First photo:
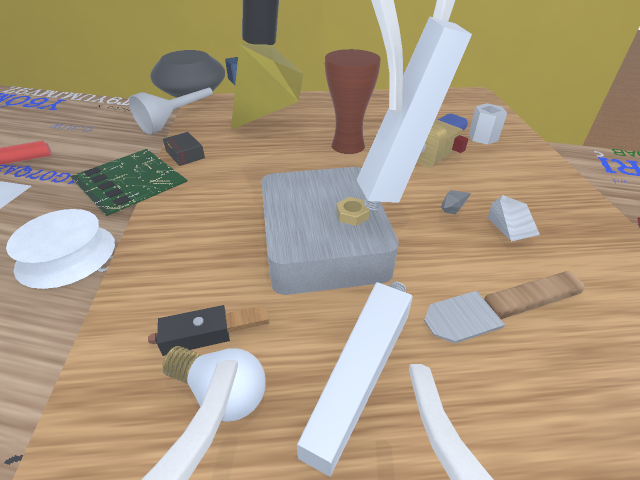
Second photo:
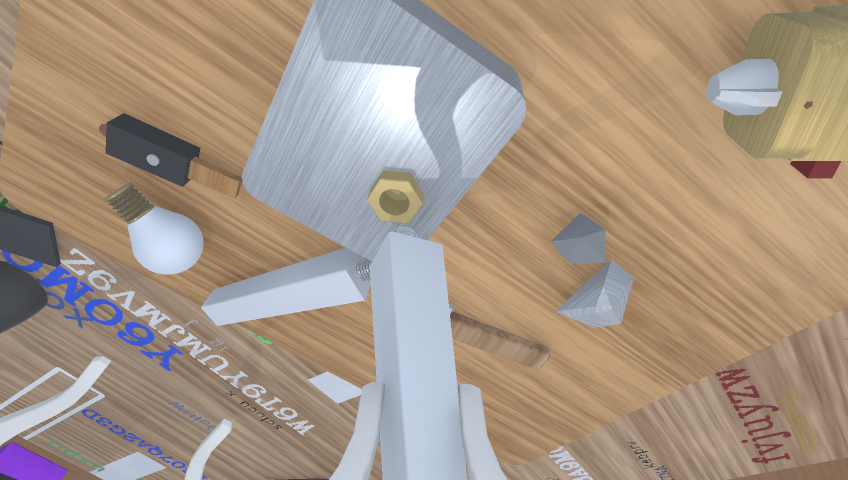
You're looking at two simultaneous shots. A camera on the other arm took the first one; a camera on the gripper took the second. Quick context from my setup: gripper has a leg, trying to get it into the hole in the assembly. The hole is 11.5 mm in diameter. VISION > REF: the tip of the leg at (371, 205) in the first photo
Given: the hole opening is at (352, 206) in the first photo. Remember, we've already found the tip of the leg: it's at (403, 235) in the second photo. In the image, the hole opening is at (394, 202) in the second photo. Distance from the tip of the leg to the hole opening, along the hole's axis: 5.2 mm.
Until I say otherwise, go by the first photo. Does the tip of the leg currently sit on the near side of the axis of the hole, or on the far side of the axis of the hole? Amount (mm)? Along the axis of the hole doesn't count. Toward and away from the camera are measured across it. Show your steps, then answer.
The first photo: tip at (371, 205), hole at (352, 206)
The second photo: tip at (403, 235), hole at (394, 202)
Let g be the gap along the axis, d the offset away from the first photo's camera, and s the offset to the right in the first photo
s ≈ 11.0 mm
In the first photo it looks 1.4 mm out along the axis: 0.8 g + 0.6 d - 0.02 s = 1.4
In the second photo it looks 10.8 mm out along the axis: 0.54 g - 0.72 d + 0.44 s = 10.8
Solving: g = 5.3 mm, d = -4.3 mm
Answer: Near side, 4.3 mm
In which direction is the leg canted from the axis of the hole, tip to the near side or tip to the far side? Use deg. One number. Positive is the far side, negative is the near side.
-2
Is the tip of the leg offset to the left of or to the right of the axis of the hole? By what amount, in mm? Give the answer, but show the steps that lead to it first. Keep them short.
Tip at (371, 205), hole at (352, 206)
Gap along the axis ≈ 5.2 mm
Pushed straight in, it lands at (370, 212)
Its miss has a component of 18.1 px right
Scale that way ≈ 1.64 px/mm
Offset = 18.1 / 1.64 = 11.0 mm
Answer: Right, 11.0 mm
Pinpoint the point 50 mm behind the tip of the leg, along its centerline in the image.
(404, 130)
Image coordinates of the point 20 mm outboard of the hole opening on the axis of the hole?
(354, 178)
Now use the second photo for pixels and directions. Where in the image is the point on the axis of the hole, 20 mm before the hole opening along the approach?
(384, 233)
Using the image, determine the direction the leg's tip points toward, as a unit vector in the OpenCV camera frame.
[-0.09, -0.72, 0.69]
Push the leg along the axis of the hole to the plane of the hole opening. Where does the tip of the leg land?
(405, 227)
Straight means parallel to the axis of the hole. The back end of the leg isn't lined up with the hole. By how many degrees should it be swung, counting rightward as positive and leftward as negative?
-14°
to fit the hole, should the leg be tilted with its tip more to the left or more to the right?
right
